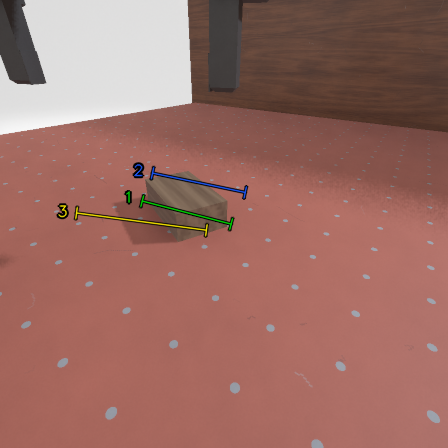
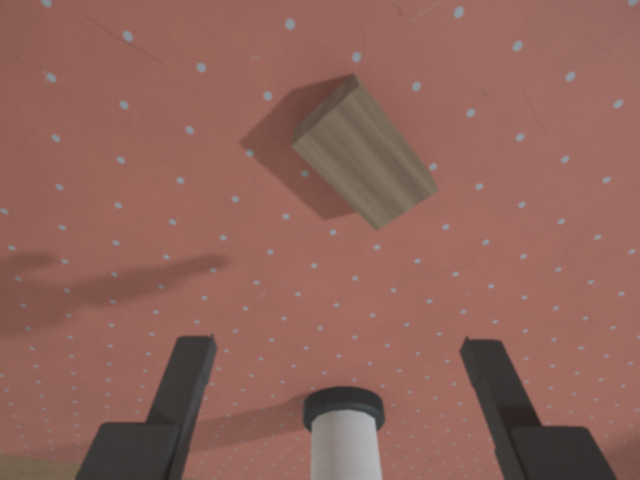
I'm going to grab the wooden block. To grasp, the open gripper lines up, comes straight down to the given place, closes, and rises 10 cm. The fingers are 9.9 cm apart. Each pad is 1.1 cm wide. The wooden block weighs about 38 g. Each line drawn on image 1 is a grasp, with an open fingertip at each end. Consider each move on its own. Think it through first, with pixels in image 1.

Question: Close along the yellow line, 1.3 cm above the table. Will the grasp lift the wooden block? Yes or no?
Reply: Open fingertips: (76, 213) and (206, 230)
Way in: clear.
The fingers overlap it by 1.0 cm from their tips.
They only catch its edge, so the first finger pushes it aside.
Answer: No

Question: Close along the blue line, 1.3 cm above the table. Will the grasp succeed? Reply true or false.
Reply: Open fingertips: (152, 173) and (245, 192)
Way in: clear.
The fingers overlap it by 0.9 cm from their tips.
They meet a corner or a slope.
That's too steep for friction to hold.
Answer: false
